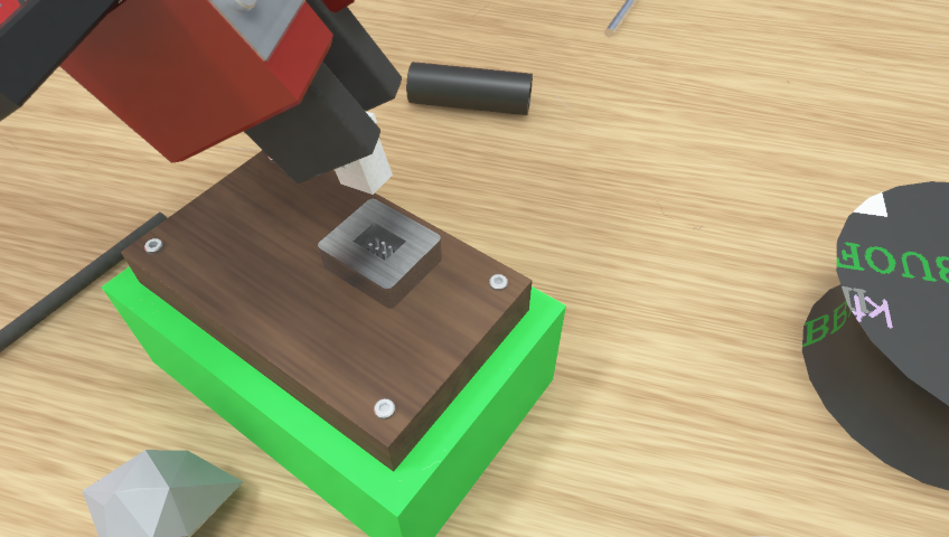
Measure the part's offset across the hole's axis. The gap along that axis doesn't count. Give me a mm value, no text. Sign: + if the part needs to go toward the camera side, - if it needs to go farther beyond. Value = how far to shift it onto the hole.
2.5

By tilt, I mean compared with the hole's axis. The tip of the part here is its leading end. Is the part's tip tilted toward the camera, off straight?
Yes.

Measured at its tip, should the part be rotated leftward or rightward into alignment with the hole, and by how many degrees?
Leftward, 10°

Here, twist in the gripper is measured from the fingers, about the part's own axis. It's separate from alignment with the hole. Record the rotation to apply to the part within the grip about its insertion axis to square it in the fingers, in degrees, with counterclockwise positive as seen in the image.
+23°

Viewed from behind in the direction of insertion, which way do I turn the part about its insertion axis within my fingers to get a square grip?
Anticlockwise
